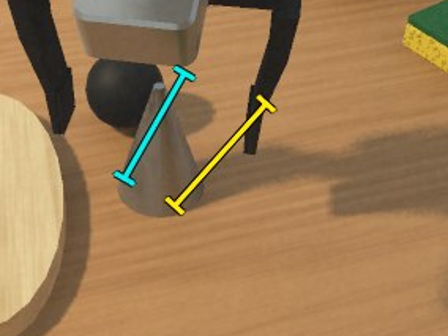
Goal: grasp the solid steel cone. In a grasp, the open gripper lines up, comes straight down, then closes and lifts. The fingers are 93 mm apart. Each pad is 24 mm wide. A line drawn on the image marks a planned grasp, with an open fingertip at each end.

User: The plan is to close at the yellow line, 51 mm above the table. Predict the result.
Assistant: The fingers miss it, and close on air.
